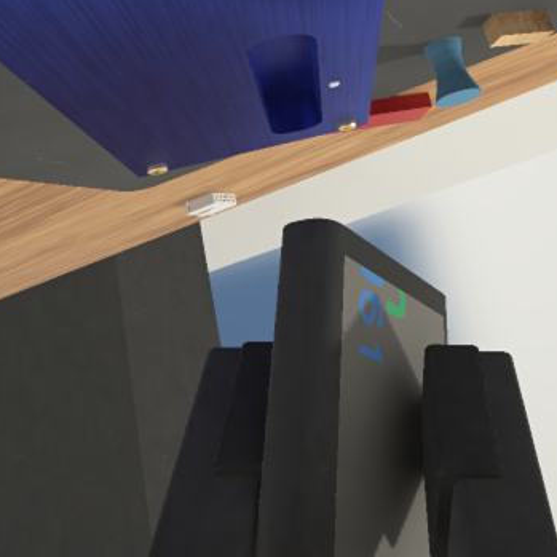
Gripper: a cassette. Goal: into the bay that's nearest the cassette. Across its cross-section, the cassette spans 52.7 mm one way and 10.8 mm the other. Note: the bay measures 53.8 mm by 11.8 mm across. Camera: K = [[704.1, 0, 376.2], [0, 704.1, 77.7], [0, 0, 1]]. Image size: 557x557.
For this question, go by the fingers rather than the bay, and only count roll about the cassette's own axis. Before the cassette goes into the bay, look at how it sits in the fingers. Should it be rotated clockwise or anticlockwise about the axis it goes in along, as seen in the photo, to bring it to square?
It should be rotated clockwise.
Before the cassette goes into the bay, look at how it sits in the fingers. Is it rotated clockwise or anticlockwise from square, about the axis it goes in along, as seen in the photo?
It's rotated anticlockwise from square.
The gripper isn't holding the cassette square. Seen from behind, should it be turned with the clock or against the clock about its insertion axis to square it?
It should be turned with the clock.
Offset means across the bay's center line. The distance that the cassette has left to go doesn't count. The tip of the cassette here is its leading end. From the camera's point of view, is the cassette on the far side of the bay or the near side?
The far side
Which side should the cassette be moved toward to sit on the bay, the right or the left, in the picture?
left
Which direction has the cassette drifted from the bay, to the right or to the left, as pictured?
It has drifted to the right.
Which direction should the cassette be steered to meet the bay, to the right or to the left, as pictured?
It should be steered to the left.
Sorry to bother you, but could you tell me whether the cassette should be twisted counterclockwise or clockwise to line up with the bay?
Clockwise
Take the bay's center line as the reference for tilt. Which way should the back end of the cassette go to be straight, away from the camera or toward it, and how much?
Away from the camera, 13.5 degrees.
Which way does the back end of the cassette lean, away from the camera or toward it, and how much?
Toward the camera, 13.5 degrees.
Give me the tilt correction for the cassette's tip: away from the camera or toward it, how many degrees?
Toward the camera, 13.5°
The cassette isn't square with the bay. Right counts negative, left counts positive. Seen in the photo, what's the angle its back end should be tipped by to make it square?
-14.7°
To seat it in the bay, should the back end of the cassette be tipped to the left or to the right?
right
